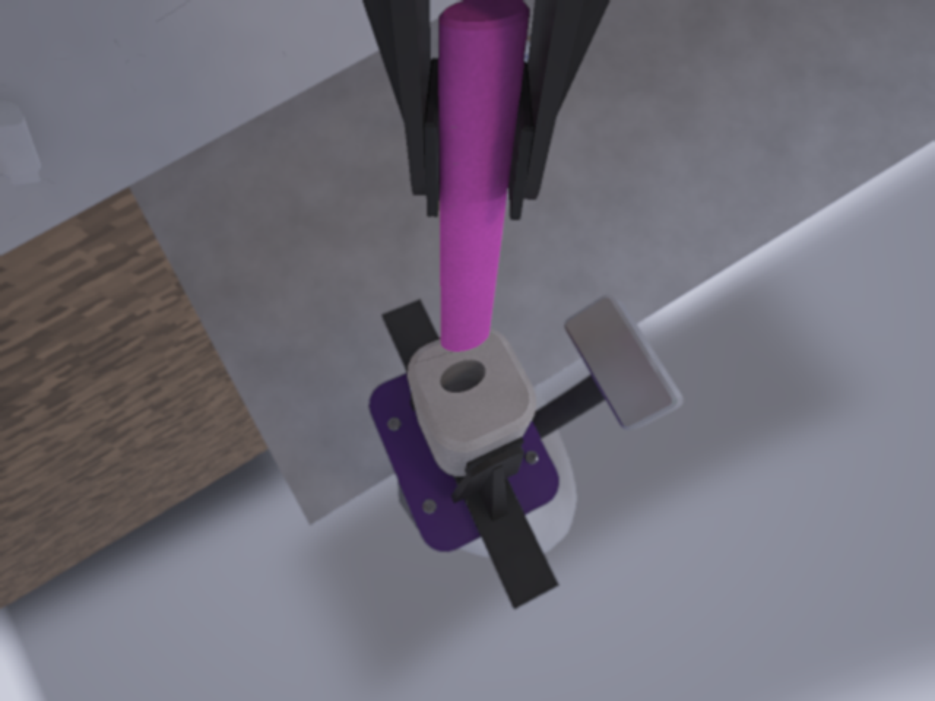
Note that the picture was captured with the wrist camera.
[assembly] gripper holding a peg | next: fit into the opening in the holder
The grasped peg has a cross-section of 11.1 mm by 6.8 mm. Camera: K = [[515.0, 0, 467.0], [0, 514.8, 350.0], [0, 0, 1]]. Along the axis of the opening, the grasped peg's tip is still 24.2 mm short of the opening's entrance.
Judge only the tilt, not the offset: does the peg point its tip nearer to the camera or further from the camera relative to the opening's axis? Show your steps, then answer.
If it were straight, the peg would be seen about 24° from end-on
It's seen about 35° from end-on
Its tail end leans 35 - 24 = 11° further from the camera, so its tip points nearer to the camera
Answer: Nearer

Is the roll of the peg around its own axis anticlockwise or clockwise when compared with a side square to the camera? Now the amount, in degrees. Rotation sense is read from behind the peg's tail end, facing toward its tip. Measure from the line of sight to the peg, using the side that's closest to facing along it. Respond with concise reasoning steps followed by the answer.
Across its tip, its midline runs from (444, 346) to (485, 330)
Square to the camera, that would run from (442, 336) to (488, 339)
So it's rolled about 28° anticlockwise
Answer: Anticlockwise, 28°

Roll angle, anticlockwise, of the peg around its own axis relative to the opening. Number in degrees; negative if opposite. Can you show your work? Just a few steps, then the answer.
Across its tip, its midline runs from (444, 346) to (485, 330)
Matched to the opening, that would run from (444, 346) to (485, 330)
So it's rolled about 0°
Answer: 0

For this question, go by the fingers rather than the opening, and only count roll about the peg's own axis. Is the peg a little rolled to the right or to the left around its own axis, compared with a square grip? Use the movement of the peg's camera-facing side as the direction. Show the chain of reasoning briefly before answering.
Across its tip, its midline runs from (444, 346) to (485, 330)
Square in the fingers, that would run from (442, 337) to (488, 339)
So it's rolled about 27° to the right
Answer: Right

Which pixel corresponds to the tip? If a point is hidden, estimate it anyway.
(465, 338)

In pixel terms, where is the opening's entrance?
(463, 376)

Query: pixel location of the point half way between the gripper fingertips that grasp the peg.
(474, 183)

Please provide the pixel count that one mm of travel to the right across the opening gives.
3.9

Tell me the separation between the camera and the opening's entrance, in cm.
13.2 cm

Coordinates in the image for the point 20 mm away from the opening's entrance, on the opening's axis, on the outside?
(464, 345)

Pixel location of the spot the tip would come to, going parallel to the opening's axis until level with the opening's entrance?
(463, 376)

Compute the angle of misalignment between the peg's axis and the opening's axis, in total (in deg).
11°
